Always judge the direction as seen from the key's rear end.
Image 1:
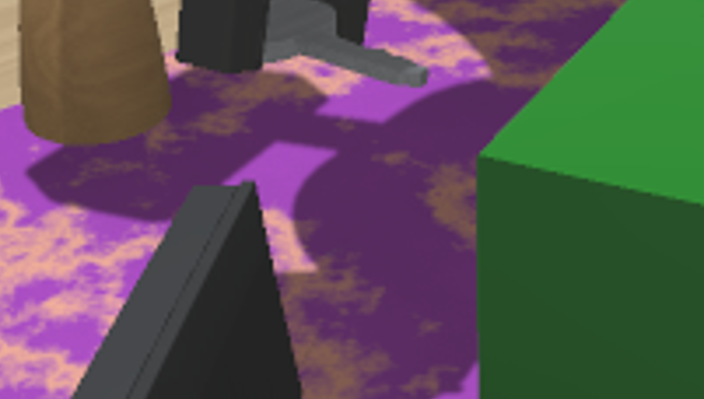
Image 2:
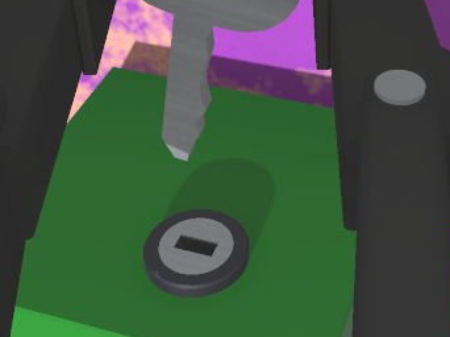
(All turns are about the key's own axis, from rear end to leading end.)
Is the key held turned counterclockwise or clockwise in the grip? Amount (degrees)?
clockwise, 16°
